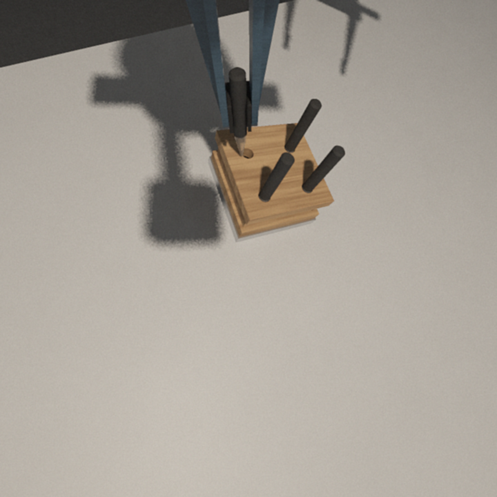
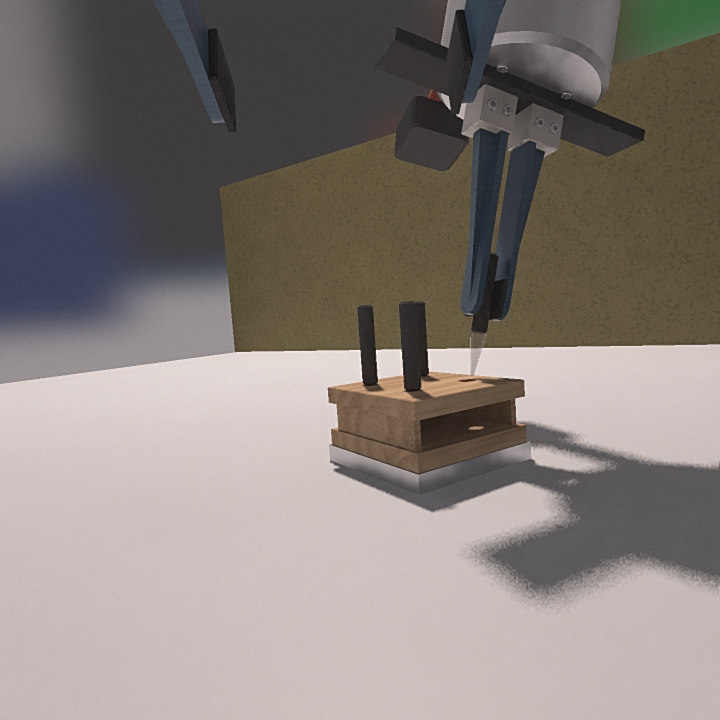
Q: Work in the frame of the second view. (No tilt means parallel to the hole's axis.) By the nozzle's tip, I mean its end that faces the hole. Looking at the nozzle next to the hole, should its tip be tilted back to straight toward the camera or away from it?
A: Its tip should be tilted back away from the camera.
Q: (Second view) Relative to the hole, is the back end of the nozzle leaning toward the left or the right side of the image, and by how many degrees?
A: Toward the right side, 12 degrees
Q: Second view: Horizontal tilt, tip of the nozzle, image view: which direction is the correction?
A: Right
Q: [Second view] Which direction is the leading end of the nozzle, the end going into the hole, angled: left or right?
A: left
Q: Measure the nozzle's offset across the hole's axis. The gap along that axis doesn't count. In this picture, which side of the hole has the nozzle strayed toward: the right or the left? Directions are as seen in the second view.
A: It has strayed toward the right.
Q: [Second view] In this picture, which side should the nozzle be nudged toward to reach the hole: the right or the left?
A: It should be nudged toward the left.
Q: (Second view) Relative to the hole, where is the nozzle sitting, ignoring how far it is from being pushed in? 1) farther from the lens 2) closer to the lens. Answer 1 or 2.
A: 1
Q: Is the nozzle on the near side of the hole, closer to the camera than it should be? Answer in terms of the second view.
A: No
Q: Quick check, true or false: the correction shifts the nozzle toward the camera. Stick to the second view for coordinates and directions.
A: True
